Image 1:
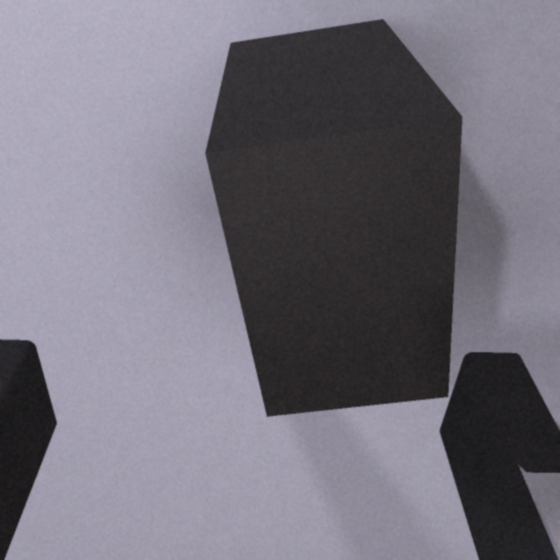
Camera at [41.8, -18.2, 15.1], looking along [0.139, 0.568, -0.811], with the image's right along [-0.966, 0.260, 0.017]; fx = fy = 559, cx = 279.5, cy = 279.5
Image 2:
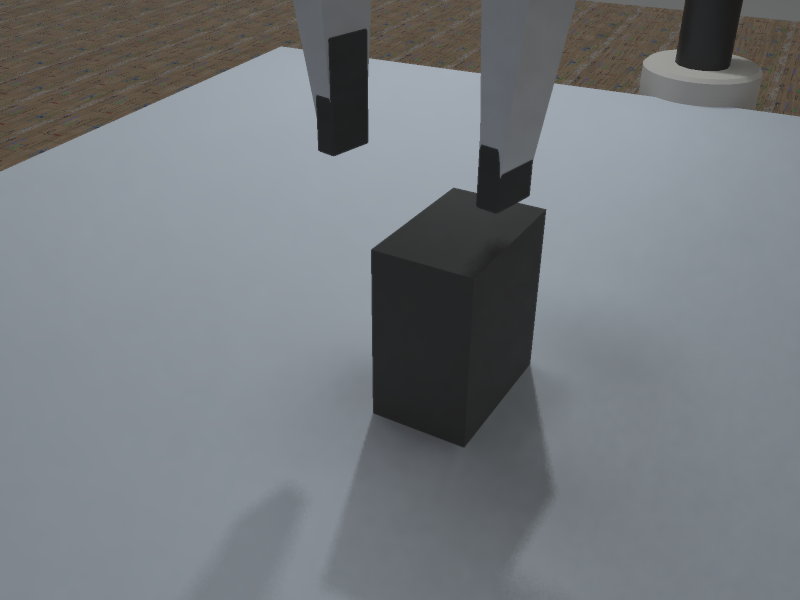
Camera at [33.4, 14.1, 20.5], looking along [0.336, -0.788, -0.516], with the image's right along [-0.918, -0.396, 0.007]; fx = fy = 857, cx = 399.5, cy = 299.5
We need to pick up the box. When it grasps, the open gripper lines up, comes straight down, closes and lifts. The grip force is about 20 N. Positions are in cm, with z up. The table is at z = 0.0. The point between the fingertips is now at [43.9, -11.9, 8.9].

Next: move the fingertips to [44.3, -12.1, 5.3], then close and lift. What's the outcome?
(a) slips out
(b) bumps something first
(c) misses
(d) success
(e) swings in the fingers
b

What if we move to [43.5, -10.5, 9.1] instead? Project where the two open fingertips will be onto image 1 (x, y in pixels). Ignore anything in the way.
[105, 449] and [483, 456]
